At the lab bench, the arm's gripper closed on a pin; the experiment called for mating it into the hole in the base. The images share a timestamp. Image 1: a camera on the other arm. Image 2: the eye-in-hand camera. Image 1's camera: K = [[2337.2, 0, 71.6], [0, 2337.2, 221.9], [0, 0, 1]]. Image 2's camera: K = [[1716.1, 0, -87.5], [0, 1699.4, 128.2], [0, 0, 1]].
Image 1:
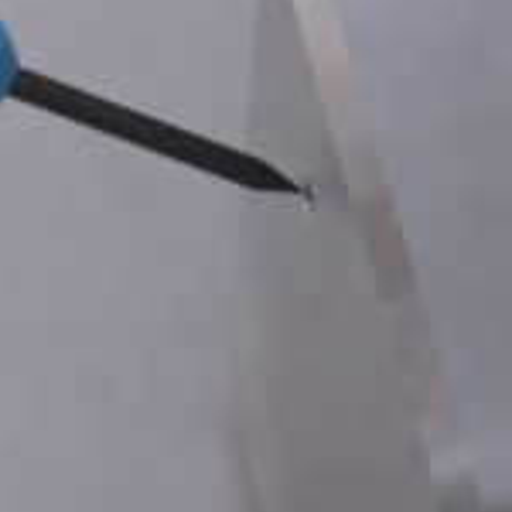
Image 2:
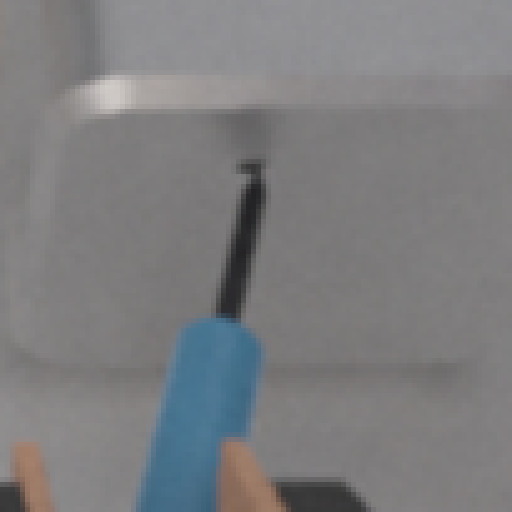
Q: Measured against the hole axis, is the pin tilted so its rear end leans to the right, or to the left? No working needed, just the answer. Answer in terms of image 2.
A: Left
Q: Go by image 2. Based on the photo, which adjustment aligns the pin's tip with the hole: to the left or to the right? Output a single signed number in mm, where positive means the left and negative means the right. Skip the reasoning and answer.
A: 0.6
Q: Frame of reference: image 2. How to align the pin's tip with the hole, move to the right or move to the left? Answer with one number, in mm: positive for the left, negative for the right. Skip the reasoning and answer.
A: 0.6
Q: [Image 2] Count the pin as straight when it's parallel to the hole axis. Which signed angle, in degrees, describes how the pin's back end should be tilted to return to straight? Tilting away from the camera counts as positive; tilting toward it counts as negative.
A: +26°
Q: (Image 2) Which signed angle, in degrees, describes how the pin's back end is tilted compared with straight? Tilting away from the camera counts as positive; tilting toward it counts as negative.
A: -26°
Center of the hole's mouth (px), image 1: [306, 194]
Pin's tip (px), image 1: [301, 191]
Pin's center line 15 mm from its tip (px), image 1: [95, 112]
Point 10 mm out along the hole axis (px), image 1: [160, 213]
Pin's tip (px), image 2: [259, 170]
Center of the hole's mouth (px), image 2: [252, 170]
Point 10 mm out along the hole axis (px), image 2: [264, 274]
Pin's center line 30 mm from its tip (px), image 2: [204, 417]
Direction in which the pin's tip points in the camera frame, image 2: [0.29, -0.59, 0.76]
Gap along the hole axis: 0.6 mm
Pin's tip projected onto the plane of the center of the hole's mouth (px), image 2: [258, 164]
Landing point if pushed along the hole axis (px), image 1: [309, 190]
